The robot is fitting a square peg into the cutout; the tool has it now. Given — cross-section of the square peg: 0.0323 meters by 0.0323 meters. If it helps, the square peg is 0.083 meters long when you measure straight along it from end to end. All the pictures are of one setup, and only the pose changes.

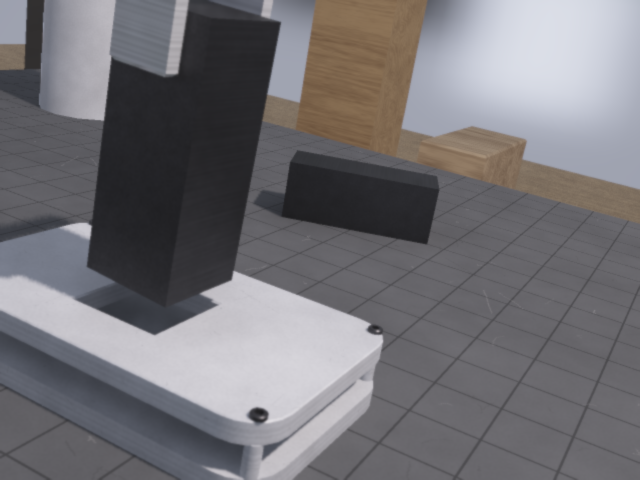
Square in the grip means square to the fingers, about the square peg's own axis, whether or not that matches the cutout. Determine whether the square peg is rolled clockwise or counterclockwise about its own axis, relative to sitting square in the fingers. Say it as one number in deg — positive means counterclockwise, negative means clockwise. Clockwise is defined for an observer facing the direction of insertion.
0
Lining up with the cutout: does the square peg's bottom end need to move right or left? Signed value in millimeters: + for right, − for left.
-3.0
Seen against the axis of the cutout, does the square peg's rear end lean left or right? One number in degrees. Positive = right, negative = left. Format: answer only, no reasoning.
2
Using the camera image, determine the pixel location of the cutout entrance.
(148, 301)

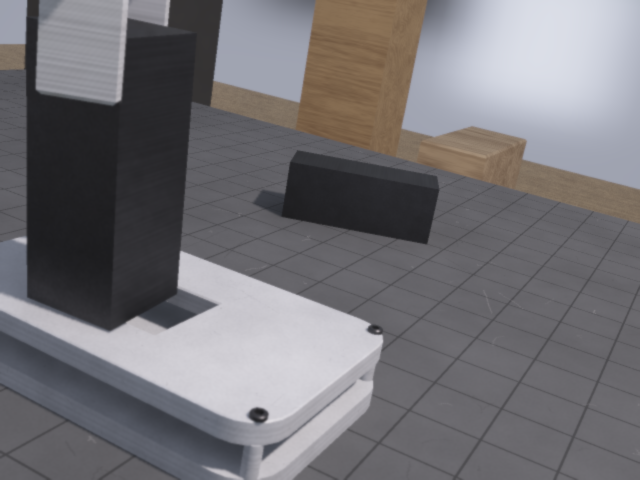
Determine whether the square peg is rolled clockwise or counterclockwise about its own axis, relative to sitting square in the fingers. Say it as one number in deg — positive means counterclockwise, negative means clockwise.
-24
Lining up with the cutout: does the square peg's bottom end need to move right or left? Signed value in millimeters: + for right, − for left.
13.8
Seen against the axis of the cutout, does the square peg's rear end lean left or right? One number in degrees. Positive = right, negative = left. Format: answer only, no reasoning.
-2
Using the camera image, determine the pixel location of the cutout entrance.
(148, 301)

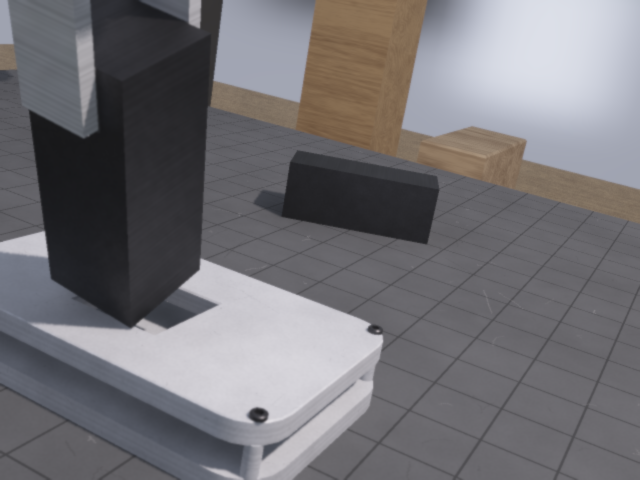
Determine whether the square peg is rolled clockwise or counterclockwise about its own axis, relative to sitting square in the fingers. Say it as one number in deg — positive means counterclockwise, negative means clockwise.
0
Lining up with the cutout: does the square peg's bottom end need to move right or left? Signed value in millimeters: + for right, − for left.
7.4
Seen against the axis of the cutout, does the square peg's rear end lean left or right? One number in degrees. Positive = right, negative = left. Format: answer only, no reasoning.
-5
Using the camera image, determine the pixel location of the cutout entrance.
(148, 301)

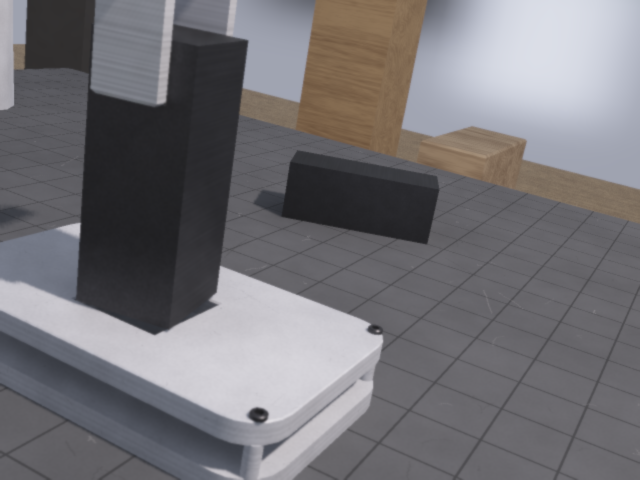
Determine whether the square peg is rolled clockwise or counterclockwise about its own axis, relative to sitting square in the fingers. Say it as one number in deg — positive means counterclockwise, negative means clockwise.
0
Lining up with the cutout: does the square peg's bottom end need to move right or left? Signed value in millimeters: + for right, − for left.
0.0
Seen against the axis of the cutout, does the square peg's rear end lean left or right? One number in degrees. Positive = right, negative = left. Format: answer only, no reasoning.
0
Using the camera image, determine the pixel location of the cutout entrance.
(148, 301)

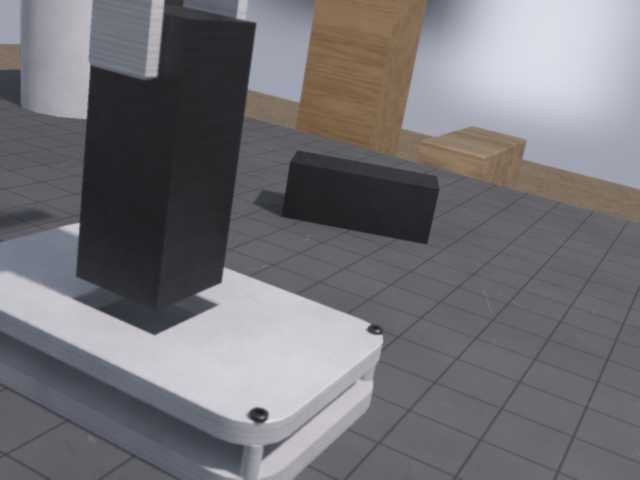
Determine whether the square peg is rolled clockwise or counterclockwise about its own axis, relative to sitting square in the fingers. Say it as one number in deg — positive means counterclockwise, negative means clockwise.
0
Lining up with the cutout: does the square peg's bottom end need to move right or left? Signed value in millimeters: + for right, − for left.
0.0
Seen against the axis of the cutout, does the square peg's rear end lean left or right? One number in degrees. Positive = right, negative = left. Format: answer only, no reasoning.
0
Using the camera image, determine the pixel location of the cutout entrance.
(148, 301)

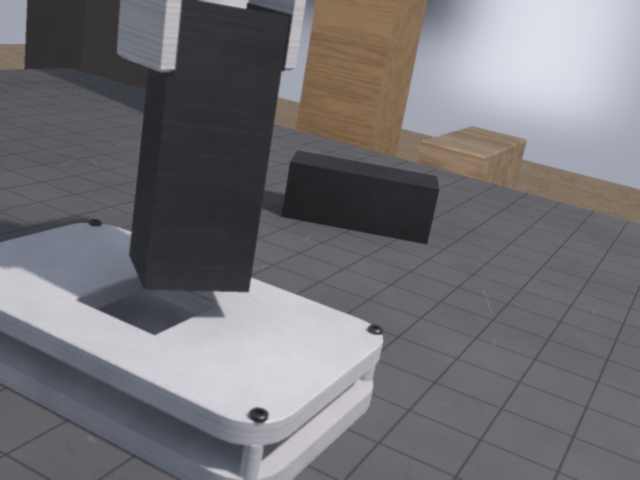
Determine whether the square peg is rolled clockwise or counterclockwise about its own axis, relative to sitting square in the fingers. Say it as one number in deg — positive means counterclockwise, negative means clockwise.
-28
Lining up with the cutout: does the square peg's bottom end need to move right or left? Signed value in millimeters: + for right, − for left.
-11.1
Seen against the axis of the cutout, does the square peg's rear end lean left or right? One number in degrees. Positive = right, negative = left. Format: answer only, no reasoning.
0
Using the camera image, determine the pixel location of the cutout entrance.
(148, 301)

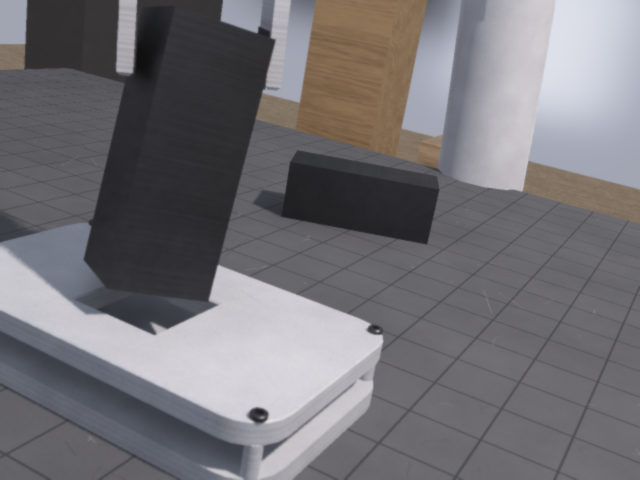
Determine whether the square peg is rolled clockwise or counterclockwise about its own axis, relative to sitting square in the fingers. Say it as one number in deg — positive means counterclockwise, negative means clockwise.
14
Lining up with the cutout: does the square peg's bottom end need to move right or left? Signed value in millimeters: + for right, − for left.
1.9
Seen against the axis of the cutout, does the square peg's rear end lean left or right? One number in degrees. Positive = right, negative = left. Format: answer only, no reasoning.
8
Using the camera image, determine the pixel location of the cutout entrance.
(148, 301)

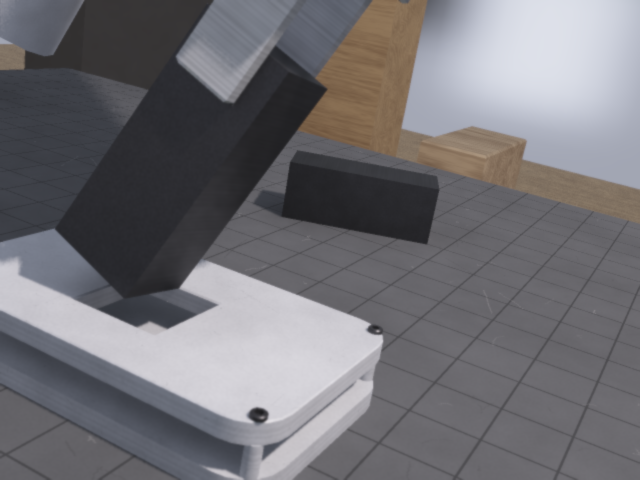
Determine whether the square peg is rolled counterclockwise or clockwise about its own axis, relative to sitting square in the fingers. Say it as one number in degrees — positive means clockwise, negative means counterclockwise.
0
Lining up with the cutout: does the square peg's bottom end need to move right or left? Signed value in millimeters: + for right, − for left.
10.3
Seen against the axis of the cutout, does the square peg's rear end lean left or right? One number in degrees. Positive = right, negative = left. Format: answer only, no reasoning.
27
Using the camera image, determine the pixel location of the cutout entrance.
(148, 301)
